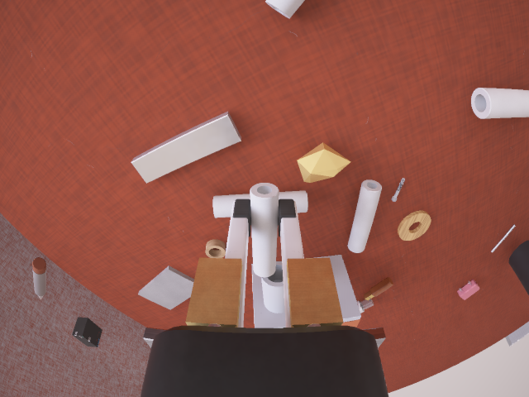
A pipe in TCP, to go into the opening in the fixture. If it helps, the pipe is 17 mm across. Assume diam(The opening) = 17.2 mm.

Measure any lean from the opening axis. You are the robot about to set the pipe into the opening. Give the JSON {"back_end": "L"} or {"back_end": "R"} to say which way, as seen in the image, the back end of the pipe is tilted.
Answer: {"back_end": "R"}
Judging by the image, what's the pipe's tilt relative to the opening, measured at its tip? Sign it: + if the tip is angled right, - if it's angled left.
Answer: -3°
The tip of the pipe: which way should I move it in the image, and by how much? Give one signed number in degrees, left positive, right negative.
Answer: -3°
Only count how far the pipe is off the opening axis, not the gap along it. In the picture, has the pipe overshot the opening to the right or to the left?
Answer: It has overshot to the left.
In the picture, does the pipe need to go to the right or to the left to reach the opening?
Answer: It needs to go to the right.
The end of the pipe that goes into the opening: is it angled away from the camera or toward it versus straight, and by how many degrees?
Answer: Toward the camera, 2°
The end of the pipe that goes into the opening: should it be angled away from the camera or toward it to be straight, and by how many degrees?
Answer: Away from the camera, 2°
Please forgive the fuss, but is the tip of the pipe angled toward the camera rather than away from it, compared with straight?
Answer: Yes
